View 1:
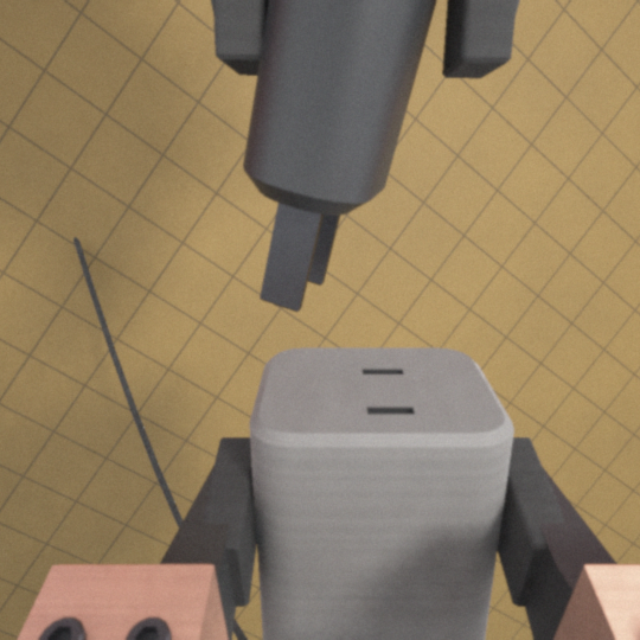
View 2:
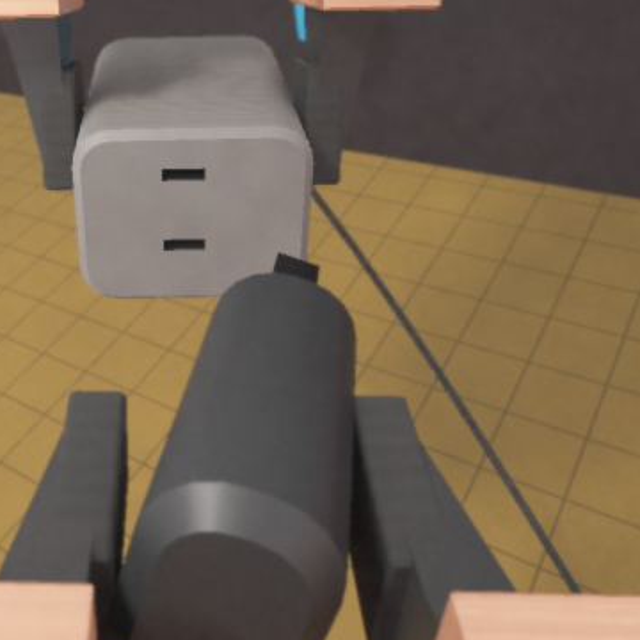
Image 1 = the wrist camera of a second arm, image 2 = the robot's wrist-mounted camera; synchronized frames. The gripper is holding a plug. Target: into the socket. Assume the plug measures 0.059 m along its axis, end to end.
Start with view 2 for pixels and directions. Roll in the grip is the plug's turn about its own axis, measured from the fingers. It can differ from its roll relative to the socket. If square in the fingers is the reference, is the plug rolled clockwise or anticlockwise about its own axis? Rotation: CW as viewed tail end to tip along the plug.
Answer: Clockwise
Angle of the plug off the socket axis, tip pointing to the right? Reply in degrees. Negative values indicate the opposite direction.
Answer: 13
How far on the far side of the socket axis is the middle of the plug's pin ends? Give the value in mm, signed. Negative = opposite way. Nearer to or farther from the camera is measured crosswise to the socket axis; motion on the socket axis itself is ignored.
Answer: 9.9
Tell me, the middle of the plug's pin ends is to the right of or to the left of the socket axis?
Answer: Right
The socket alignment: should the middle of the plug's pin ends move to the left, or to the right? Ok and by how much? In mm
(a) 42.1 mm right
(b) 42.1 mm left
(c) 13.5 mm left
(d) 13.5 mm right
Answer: c
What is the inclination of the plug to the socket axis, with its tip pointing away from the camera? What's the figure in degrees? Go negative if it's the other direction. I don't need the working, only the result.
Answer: 7
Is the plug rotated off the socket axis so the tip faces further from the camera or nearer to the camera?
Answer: Further
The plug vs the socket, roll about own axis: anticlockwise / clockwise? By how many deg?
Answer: Clockwise, 15°
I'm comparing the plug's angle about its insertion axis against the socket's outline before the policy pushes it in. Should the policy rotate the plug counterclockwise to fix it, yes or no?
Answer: Yes.
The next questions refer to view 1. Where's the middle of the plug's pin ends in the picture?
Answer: (293, 291)
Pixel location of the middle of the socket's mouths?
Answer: (386, 389)
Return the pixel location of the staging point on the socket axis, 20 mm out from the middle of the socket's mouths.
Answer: (391, 265)
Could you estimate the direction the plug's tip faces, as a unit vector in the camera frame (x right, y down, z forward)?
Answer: [-0.23, 0.87, 0.43]
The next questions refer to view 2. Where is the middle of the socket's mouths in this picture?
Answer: (183, 210)
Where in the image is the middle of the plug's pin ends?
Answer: (284, 298)
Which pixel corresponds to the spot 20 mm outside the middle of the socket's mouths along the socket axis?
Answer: (186, 278)
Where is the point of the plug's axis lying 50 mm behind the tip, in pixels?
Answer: (231, 552)
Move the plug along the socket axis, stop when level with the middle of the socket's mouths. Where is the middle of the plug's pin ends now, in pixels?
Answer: (274, 251)
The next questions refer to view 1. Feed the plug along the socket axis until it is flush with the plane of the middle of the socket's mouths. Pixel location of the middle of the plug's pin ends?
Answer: (295, 367)
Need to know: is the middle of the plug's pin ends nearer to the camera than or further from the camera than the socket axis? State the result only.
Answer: Further
